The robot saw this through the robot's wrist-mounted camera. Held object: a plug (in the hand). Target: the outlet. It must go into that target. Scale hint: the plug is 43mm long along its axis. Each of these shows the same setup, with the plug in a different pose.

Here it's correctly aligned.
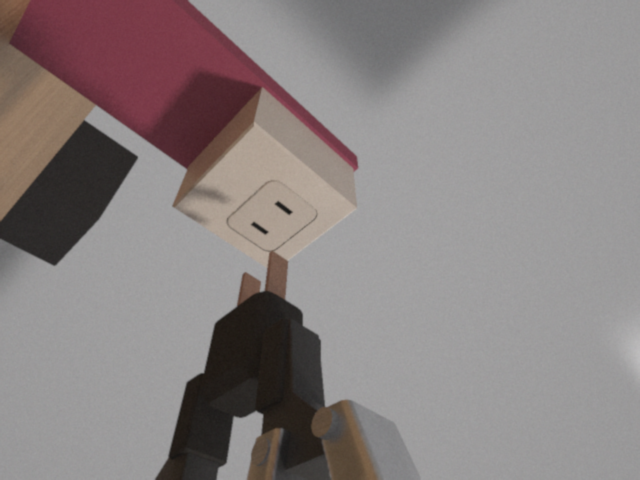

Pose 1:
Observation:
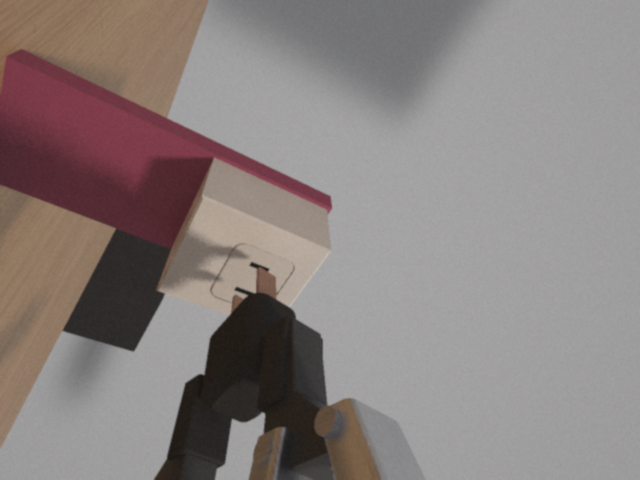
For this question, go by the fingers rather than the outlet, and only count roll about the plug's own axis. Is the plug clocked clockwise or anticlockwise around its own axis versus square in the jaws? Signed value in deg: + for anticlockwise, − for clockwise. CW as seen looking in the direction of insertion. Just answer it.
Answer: 4
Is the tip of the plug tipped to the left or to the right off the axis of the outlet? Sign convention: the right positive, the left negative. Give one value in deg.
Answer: -3
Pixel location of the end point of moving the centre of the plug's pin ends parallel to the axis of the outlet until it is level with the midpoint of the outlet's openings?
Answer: (256, 263)
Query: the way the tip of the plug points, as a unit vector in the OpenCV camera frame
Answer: [-0.11, -0.48, 0.87]
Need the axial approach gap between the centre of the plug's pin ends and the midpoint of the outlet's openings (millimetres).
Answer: 11
